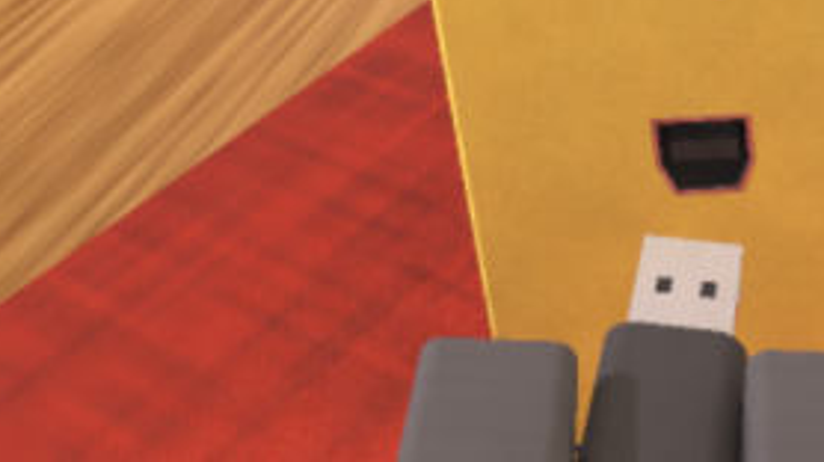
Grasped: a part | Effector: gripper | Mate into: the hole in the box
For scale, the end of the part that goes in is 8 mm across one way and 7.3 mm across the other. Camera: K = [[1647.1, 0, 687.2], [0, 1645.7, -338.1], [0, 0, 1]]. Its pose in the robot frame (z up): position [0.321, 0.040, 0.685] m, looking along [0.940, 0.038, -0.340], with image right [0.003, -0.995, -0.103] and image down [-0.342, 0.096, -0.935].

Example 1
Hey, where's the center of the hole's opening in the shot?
[704, 155]

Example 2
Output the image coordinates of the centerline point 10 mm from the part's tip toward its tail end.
[678, 364]

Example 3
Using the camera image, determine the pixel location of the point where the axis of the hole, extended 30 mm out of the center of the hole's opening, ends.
[686, 396]

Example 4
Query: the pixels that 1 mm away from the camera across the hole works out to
8.8

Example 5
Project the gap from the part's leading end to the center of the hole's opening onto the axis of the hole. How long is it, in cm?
2.09 cm

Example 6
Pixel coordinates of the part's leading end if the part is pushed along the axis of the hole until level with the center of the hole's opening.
[704, 120]

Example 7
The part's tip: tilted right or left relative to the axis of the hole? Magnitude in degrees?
Right, 3°

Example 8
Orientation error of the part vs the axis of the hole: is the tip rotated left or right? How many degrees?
Right, 3°

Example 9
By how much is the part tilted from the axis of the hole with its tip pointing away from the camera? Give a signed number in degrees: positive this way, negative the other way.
0

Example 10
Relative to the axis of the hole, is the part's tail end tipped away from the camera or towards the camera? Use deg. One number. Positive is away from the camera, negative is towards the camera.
0

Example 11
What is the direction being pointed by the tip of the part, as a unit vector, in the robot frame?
[0.99, -0.11, 0.00]

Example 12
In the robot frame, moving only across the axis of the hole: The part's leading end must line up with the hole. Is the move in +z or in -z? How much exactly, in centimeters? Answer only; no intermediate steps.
-z, 0.39 cm

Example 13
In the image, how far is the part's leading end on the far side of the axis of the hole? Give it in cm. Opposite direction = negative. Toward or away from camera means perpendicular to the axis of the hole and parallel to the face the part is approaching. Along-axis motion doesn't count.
-0.39

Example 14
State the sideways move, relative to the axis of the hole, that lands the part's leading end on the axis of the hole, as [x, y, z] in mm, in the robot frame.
[0.0, 0.4, -3.9]

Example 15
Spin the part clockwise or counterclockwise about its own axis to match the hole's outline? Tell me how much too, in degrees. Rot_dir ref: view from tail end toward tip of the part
Counterclockwise, 8°

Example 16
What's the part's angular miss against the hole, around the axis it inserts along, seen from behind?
8 degrees clockwise

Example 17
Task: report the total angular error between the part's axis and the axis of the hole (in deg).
3°
